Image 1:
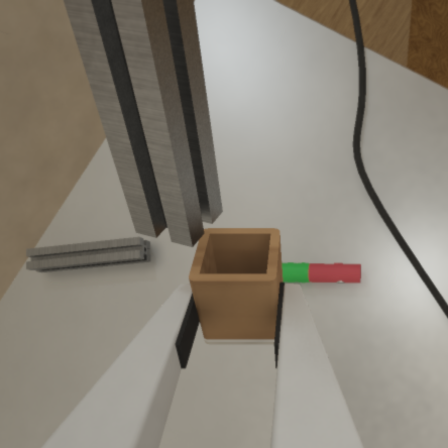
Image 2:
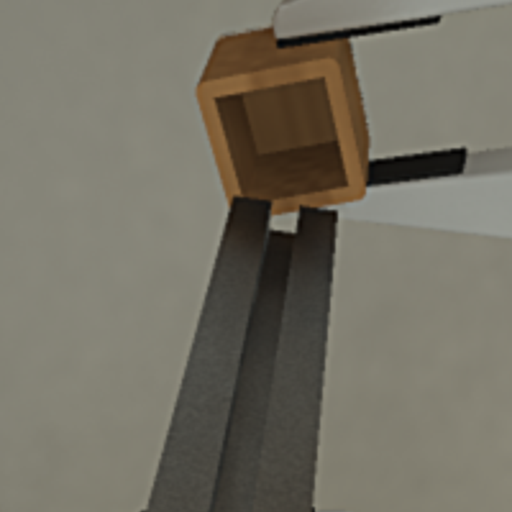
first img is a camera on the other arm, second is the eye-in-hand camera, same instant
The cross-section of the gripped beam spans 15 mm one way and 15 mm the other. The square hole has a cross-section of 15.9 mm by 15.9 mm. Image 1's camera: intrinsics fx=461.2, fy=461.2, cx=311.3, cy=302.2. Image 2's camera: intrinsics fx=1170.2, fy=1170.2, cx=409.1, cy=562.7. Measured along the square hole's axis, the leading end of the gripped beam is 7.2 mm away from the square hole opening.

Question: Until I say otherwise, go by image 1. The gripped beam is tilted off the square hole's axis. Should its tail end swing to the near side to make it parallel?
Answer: No

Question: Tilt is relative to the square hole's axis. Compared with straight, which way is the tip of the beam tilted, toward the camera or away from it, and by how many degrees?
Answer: Away from the camera, 2°

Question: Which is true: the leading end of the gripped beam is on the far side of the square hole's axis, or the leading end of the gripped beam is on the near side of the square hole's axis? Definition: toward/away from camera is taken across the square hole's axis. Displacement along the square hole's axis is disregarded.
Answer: Far side

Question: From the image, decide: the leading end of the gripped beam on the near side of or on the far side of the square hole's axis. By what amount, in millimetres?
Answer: Far side, 6.4 mm

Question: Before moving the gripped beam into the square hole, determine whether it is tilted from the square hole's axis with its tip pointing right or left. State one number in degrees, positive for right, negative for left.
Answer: -1

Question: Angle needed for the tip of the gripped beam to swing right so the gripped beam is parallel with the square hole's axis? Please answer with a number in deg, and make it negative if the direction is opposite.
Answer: 1

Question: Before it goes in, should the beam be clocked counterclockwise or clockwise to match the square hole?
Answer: counterclockwise

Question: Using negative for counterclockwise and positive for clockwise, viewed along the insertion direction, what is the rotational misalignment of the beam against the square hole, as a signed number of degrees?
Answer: +19°

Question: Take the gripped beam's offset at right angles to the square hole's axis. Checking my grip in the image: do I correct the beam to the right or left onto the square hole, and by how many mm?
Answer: Right, 11.8 mm

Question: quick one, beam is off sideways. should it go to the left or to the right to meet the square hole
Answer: to the right
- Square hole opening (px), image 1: (236, 252)
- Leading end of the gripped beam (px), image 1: (180, 221)
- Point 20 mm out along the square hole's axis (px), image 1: (226, 180)
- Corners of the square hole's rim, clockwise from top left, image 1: (209, 233), (270, 233), (266, 274), (199, 274)
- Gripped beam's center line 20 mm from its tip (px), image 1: (163, 144)
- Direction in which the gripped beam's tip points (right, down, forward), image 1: [-0.02, 0.69, 0.72]
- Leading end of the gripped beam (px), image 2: (281, 252)
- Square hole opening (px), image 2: (283, 143)
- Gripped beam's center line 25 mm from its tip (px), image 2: (267, 331)
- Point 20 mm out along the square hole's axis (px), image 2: (270, 199)
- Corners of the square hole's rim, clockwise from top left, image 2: (213, 97), (324, 76), (349, 186), (244, 205)
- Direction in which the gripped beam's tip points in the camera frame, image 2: [-0.01, -0.62, 0.78]
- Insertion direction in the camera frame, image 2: [0.00, -0.64, 0.77]
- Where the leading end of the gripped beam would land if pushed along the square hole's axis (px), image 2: (285, 231)
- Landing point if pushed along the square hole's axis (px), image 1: (186, 245)

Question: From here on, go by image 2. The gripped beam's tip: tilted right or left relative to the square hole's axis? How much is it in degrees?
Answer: 0°

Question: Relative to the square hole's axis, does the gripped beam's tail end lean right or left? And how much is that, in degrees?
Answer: 0°

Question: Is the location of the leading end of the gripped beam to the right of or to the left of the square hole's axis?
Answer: Right

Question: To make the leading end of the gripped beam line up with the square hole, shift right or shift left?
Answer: Left
